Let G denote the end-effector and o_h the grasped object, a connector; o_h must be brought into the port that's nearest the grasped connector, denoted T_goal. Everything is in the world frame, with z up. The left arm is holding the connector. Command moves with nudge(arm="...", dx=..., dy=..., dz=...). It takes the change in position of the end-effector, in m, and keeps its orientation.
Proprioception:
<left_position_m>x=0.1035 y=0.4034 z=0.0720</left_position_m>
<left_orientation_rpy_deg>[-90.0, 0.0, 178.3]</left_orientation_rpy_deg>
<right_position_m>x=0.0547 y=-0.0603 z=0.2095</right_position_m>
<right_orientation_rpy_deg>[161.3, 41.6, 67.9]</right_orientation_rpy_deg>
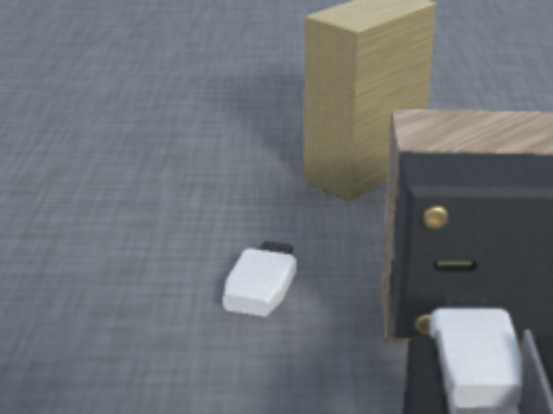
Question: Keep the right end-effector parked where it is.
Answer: nudge(arm="right", dx=0.0000, dy=0.0000, dz=0.0000)
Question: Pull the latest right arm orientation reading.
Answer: [161.3, 41.6, 67.9]
